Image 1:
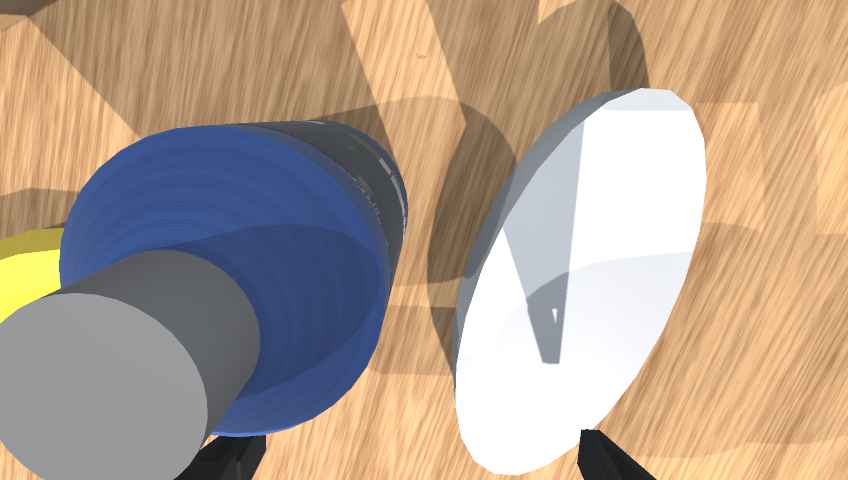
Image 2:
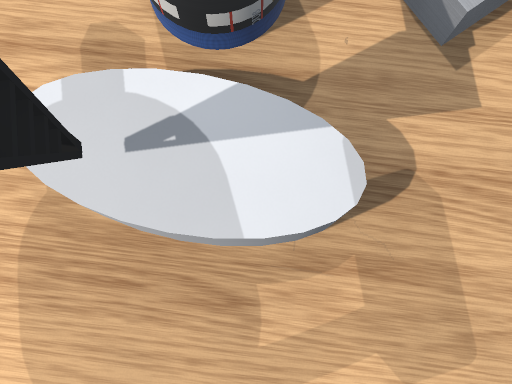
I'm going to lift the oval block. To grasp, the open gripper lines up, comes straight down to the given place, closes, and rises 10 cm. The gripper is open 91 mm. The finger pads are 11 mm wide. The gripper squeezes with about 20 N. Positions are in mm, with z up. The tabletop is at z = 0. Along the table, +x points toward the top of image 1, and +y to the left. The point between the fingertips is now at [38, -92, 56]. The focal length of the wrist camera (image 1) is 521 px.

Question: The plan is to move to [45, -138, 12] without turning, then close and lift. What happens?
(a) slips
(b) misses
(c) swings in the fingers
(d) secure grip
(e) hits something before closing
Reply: d

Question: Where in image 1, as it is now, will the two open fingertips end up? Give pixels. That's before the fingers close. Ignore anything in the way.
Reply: [427, 348] and [675, 358]

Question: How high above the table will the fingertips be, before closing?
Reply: 12 mm
